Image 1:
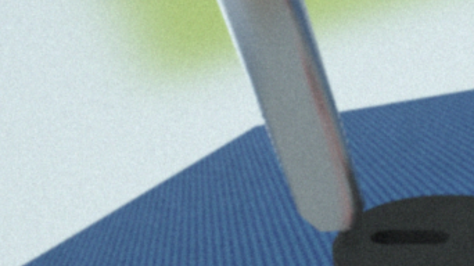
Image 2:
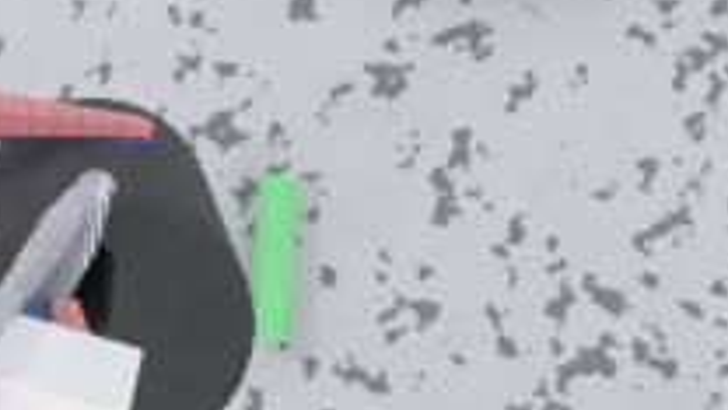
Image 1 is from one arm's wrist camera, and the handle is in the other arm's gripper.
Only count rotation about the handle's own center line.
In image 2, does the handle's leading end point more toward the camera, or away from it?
away

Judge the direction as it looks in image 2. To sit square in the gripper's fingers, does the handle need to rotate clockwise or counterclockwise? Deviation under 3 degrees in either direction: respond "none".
counterclockwise

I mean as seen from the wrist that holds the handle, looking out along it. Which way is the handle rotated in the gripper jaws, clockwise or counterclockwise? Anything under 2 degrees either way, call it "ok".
clockwise

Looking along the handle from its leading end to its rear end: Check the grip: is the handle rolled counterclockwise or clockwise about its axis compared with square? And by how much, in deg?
counterclockwise, 15 degrees

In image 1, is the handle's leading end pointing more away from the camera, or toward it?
away
